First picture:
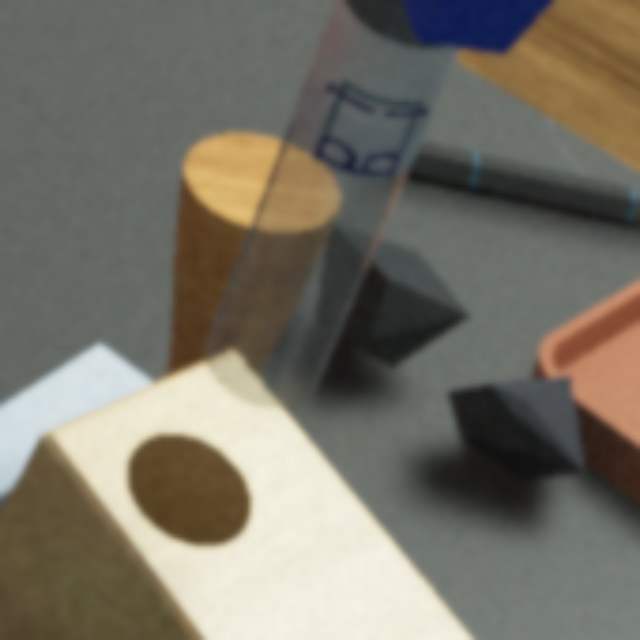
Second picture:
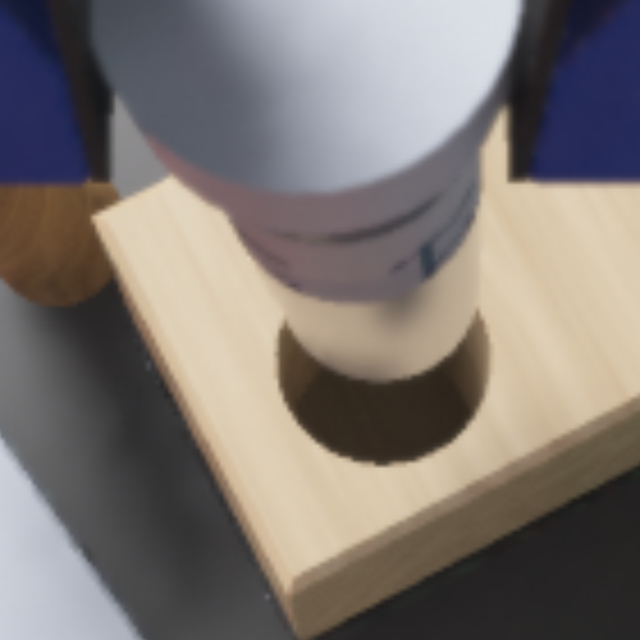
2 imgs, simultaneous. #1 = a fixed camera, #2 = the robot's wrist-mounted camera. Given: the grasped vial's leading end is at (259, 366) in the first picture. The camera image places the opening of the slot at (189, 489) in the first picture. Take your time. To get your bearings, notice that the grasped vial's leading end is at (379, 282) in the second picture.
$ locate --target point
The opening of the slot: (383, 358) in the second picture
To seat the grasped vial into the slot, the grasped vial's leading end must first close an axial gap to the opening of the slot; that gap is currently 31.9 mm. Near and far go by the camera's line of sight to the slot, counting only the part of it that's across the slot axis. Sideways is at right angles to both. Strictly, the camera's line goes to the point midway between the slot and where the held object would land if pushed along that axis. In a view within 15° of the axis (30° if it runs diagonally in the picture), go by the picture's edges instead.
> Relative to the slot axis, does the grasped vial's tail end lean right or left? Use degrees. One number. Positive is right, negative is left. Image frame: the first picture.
-6
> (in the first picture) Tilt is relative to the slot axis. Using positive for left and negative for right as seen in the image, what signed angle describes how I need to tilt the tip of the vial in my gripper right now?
6°
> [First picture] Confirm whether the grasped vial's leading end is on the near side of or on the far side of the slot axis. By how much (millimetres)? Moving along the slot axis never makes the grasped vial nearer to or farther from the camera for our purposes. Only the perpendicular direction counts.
Far side, 0.4 mm
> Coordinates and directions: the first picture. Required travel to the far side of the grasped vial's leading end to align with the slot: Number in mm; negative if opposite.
-0.4
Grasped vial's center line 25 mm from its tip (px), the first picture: (303, 257)
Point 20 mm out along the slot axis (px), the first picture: (232, 414)
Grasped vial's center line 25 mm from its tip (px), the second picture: (368, 236)
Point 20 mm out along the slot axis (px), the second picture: (384, 313)
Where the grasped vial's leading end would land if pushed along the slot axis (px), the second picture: (379, 357)
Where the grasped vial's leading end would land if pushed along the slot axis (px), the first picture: (189, 486)
